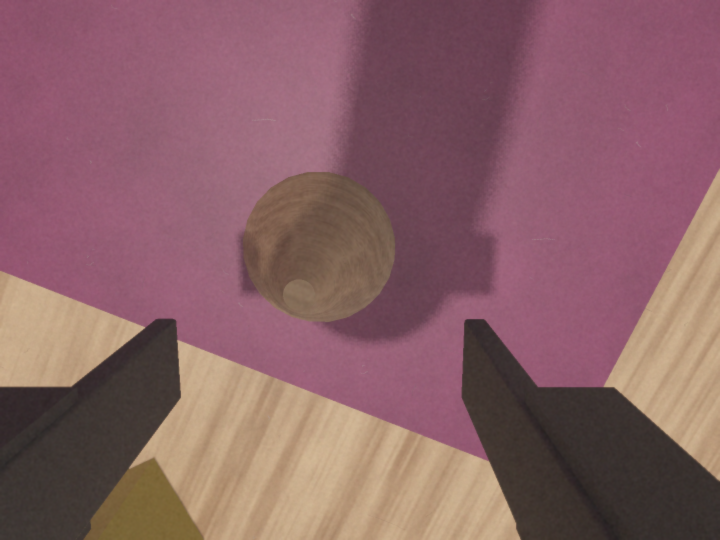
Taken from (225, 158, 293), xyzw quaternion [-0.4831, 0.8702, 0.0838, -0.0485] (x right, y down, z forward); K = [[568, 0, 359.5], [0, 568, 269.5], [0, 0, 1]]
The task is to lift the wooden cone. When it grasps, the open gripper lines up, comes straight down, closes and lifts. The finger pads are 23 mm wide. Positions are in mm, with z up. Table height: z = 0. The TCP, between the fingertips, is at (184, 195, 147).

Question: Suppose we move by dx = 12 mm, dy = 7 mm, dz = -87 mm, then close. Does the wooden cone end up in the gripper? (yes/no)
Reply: yes
